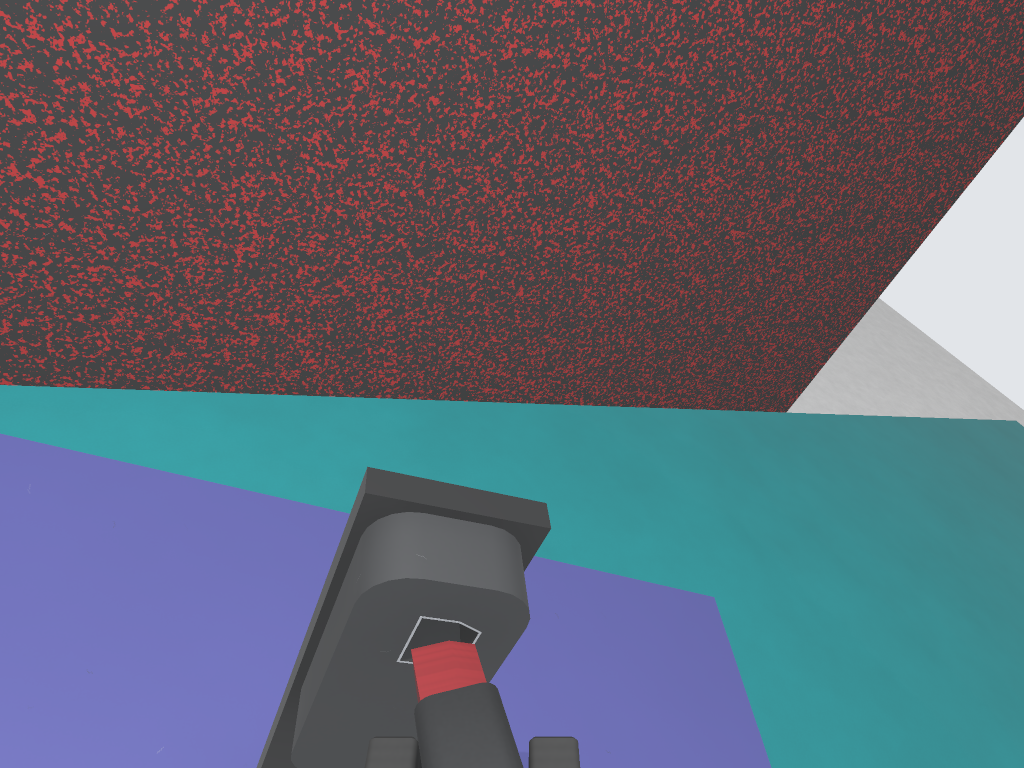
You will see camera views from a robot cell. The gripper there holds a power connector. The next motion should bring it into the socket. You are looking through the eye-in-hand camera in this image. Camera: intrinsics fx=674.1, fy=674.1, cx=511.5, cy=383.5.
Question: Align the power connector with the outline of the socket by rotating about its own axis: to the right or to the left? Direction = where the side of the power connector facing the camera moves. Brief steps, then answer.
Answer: Across its tip, its midline runs from x=414, y=679 to x=476, y=664
Matched to the socket, that would run from x=415, y=669 to x=475, y=673
So it's rolled about 22° to the left
Final answer: right
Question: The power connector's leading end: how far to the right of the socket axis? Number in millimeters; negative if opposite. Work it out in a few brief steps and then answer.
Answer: Tip at x=445, y=671, socket at x=440, y=643
Gap along the axis ≈ 7.4 mm
Pushed straight in, it lands at x=445, y=634
Its miss has a component of 4.7 px to the right
Scale that way ≈ 5.35 px/mm
Offset = 4.7 / 5.35 = 0.9 mm
Final answer: 0.9
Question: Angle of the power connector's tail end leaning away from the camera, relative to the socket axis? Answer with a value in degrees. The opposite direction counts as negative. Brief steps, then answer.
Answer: If it were straight, the power connector would be seen about 61° from end-on
It's seen about 44° from end-on
Its tail end leans 61 - 44 = 17° nearer to the camera, so its tip points further from the camera
Final answer: -17
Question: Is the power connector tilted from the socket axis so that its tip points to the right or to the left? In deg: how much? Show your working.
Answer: Tip at x=445, y=671
10 mm back along its center line: x=456, y=715
If it were straight, that would be at x=447, y=728
The difference has a component of 9.3 px to the right
At about 6.07 px/mm, that's 9.3 / 6.07 = 1.5 mm
Its tail end leans asin(1.5 / 10) = 9° that way, so its tip points to the left
Final answer: 9 deg left
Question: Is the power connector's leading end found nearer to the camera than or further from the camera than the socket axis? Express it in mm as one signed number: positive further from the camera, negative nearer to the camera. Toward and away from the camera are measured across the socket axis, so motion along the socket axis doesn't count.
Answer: -2.9
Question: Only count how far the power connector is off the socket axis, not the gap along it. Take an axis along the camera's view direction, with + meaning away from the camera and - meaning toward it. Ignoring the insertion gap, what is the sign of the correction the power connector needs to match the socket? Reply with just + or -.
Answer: +
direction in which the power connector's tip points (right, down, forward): [-0.26, -0.34, 0.90]
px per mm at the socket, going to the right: 5.3
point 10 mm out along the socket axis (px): x=441, y=695
